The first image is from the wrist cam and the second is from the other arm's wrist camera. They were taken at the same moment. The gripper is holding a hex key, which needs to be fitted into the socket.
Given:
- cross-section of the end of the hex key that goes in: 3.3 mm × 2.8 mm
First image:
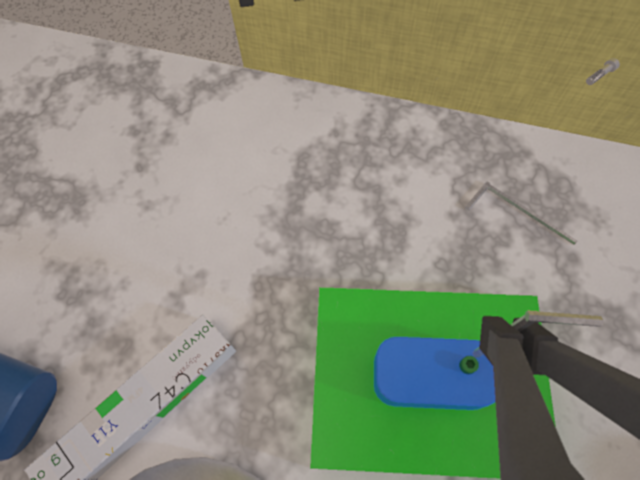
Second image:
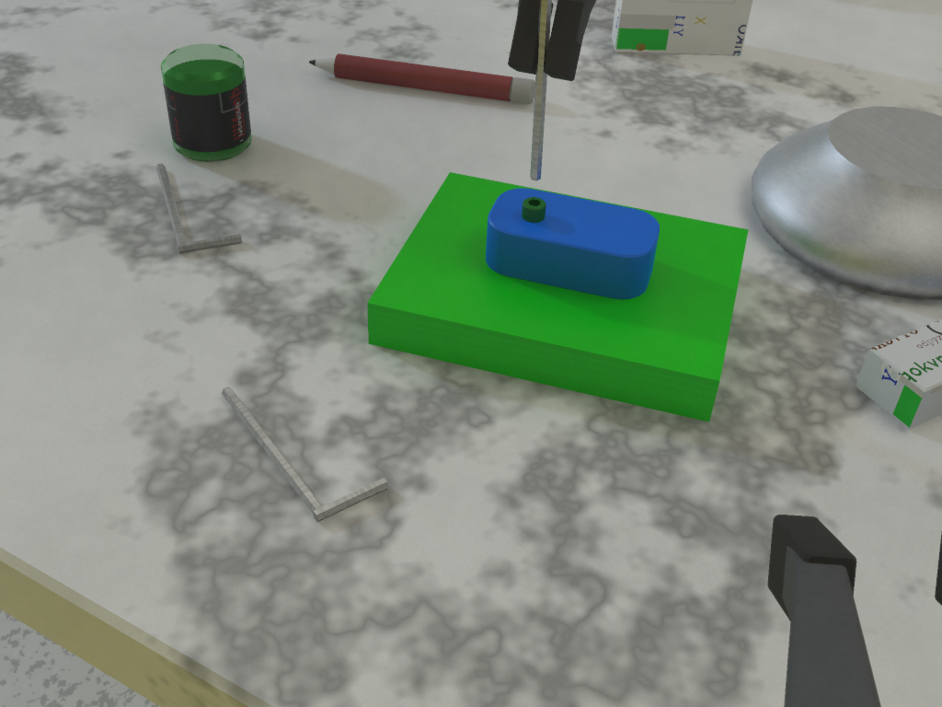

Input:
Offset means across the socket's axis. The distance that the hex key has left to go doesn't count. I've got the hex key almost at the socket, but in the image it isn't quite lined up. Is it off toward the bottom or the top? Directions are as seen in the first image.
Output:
top
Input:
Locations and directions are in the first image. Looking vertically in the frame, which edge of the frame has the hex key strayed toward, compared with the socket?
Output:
The top edge
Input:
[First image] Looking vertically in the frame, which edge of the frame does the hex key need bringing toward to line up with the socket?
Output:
The bottom edge
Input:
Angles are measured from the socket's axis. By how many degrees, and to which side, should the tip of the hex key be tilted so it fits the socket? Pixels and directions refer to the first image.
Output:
2° to the right
